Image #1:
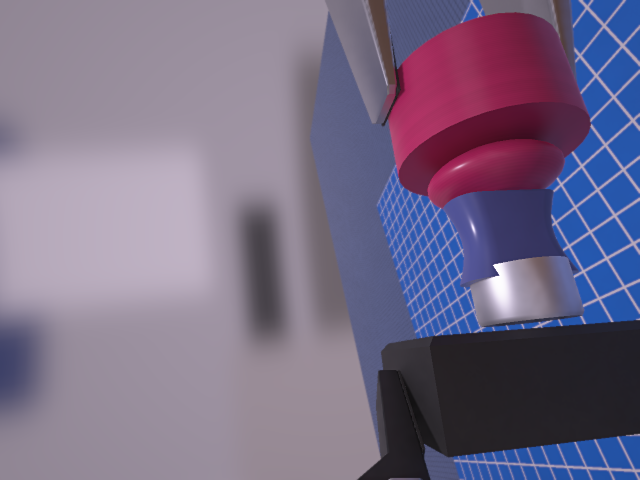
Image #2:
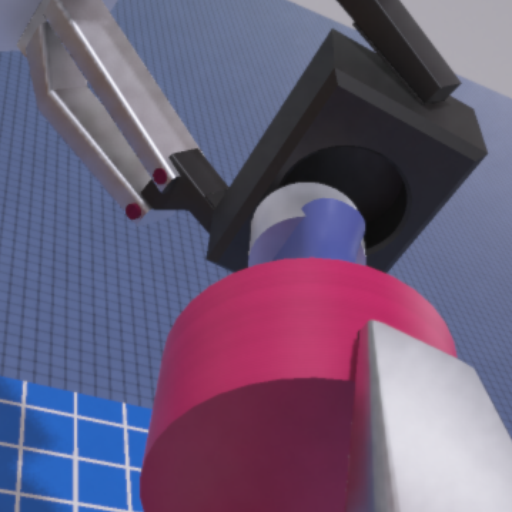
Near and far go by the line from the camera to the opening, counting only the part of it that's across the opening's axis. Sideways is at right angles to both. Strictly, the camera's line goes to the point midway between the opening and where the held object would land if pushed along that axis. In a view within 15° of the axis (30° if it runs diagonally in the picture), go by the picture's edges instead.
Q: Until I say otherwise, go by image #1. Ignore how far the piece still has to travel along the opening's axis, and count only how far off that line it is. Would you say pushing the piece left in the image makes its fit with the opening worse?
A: No
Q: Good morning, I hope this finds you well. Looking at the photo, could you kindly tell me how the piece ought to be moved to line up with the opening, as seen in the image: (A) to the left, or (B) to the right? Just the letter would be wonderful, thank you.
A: A
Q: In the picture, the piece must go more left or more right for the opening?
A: More left
